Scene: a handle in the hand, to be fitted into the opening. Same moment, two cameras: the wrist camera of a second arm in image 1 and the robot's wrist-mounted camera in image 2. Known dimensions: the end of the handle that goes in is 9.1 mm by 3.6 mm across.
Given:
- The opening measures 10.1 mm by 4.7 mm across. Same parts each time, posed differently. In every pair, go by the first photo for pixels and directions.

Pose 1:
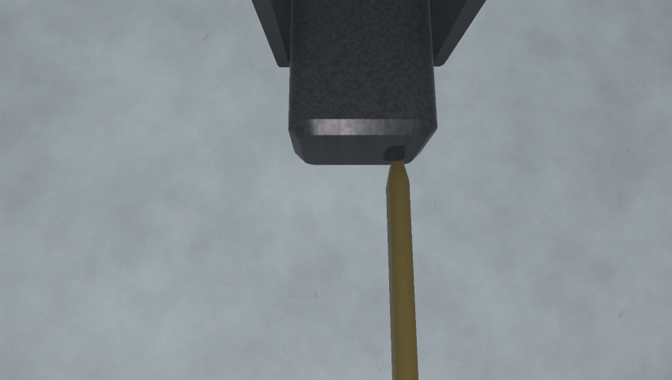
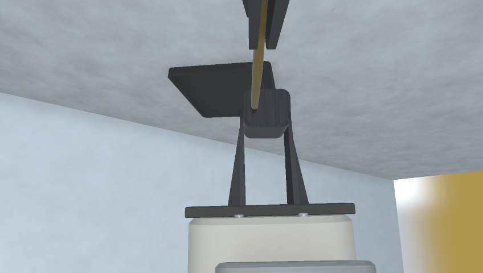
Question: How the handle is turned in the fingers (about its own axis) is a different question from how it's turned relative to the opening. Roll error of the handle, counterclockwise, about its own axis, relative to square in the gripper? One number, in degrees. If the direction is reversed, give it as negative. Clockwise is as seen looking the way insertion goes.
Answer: 0
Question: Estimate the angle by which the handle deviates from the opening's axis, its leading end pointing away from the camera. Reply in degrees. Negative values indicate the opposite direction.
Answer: 0
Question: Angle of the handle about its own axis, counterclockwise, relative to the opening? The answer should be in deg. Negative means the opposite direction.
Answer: 0
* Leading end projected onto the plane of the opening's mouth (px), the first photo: (395, 153)

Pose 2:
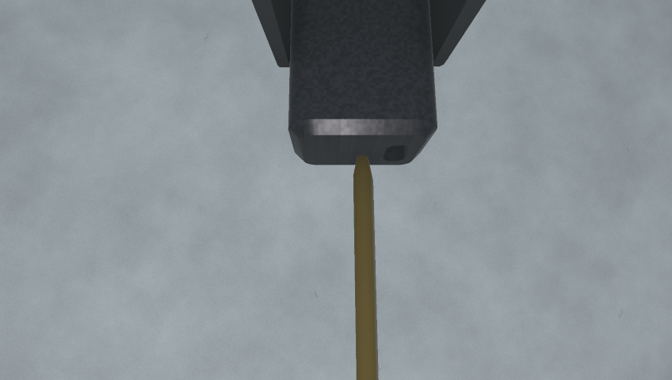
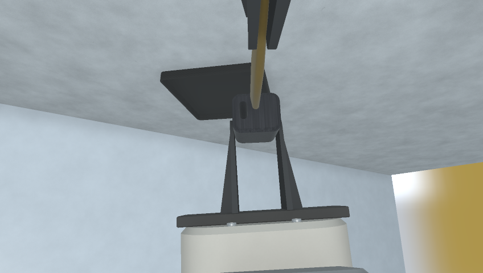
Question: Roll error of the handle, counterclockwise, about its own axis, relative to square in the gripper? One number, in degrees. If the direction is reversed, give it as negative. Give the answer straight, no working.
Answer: 12
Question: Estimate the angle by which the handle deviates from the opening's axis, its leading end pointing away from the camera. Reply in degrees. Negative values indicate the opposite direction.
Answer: 0
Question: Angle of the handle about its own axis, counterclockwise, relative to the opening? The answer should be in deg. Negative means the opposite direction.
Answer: 10
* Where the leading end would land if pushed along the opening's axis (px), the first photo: (363, 158)

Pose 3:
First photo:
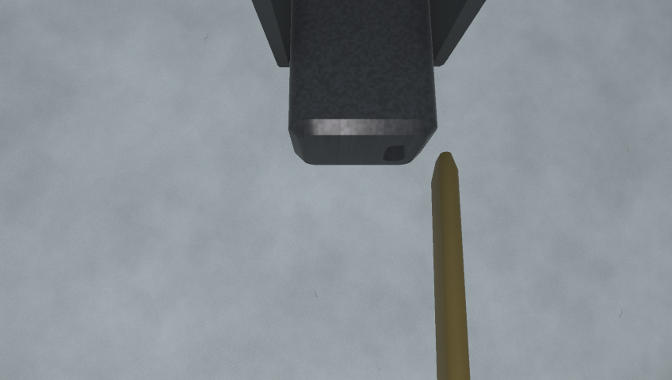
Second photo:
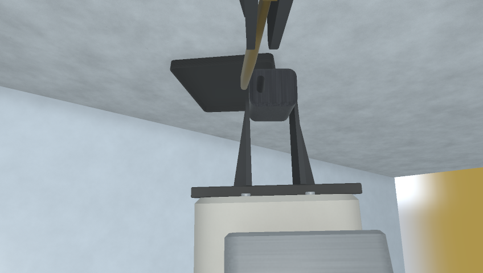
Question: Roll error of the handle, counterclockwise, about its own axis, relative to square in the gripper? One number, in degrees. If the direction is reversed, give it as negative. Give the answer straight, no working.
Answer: 0
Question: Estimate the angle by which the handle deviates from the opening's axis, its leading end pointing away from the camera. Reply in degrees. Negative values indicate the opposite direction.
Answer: 10
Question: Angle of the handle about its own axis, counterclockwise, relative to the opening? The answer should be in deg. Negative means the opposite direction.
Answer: 0
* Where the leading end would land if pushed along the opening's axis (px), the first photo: (443, 154)

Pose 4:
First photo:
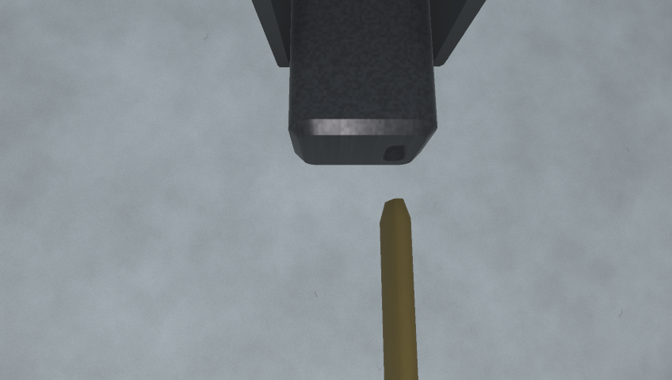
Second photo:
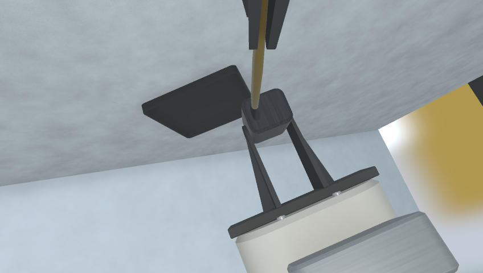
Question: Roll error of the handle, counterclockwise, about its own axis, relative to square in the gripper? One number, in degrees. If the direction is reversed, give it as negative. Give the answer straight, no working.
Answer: 3
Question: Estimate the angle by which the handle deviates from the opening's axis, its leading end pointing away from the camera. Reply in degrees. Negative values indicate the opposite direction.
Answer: 0
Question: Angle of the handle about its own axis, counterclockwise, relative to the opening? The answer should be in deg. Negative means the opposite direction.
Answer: -18
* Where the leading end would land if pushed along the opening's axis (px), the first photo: (392, 157)

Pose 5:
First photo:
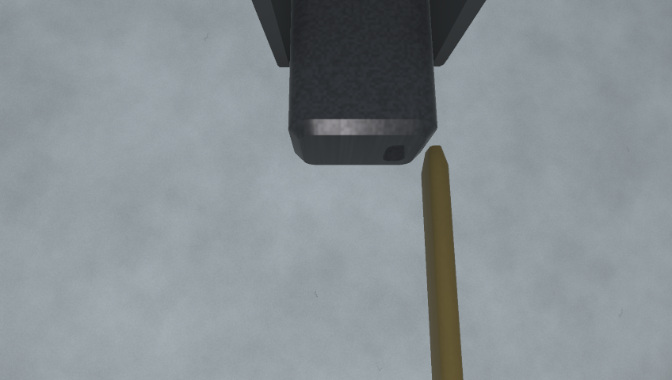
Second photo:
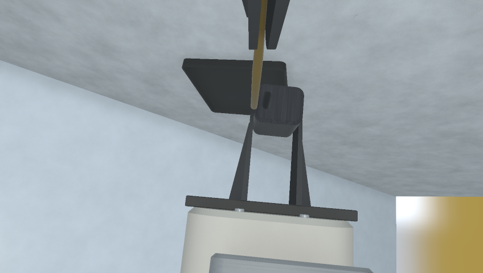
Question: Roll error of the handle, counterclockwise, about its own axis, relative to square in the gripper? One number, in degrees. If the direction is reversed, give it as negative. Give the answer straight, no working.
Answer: -7
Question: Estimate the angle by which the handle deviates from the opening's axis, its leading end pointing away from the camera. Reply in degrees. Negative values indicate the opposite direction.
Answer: 0
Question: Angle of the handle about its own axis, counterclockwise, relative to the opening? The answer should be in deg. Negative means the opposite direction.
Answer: 0
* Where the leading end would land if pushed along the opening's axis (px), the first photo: (432, 149)

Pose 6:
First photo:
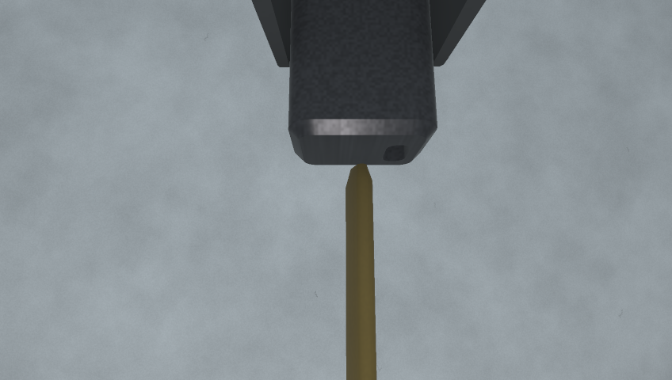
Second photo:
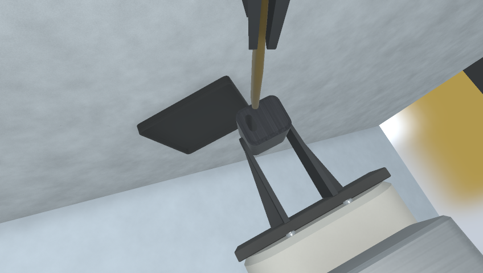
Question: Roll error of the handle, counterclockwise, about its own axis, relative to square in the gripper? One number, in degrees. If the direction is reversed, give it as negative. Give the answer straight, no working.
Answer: 7
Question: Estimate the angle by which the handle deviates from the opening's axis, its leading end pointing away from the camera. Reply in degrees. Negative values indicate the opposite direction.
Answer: 2
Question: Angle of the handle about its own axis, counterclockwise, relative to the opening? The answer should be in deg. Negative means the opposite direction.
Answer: -20
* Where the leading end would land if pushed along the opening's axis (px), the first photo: (358, 166)
